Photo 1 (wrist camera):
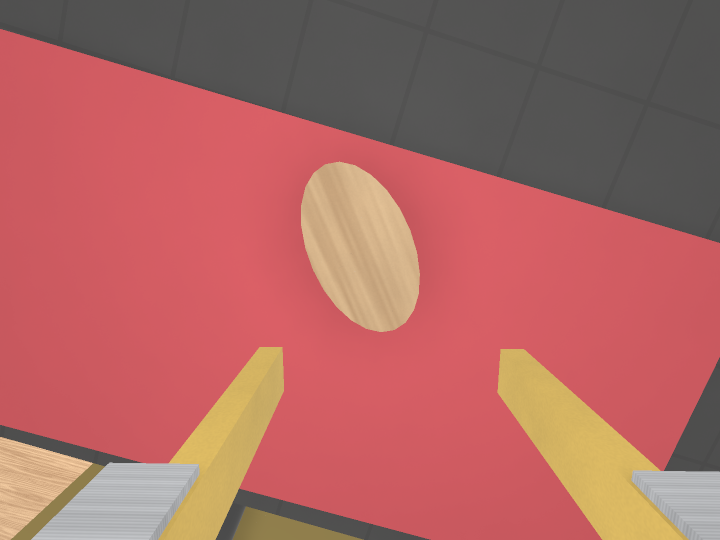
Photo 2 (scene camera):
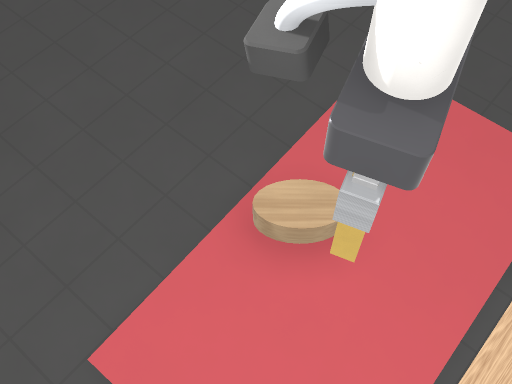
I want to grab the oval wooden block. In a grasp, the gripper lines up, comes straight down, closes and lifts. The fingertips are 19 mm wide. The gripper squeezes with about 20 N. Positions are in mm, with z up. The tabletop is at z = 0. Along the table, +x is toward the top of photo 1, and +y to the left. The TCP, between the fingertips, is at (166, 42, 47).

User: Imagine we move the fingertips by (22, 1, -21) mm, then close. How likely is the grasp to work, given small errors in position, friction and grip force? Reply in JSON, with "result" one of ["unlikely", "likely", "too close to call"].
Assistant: {"result": "too close to call"}
